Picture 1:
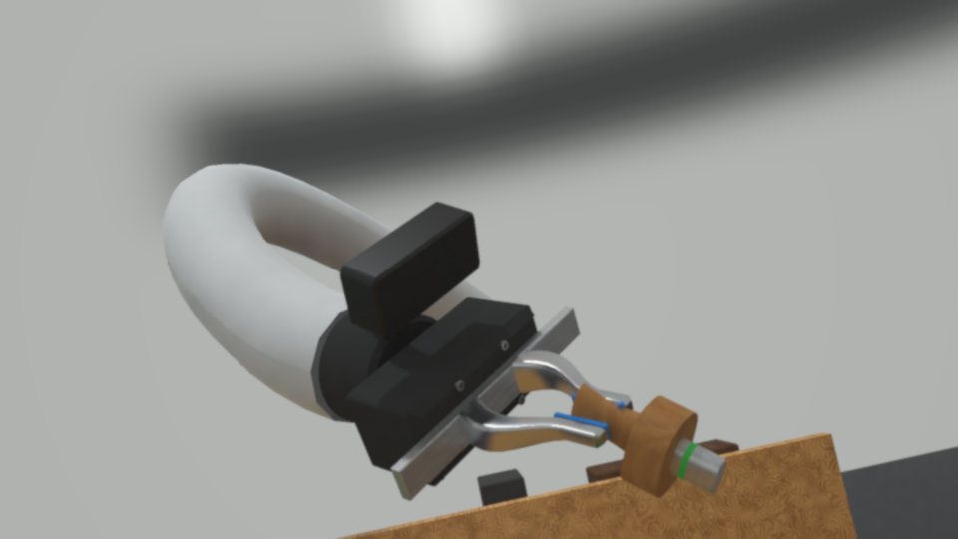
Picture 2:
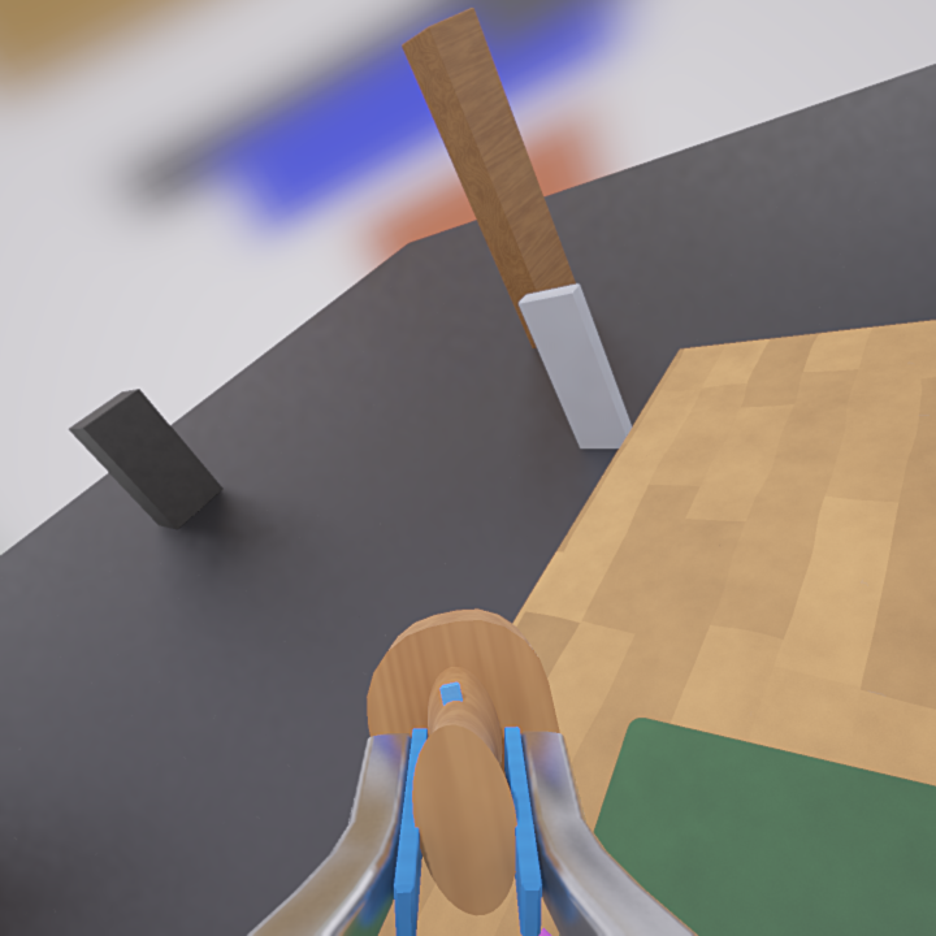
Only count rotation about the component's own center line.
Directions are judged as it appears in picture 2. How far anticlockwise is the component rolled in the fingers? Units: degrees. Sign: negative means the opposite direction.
11.4
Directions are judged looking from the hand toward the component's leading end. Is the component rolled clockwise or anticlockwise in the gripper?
Anticlockwise
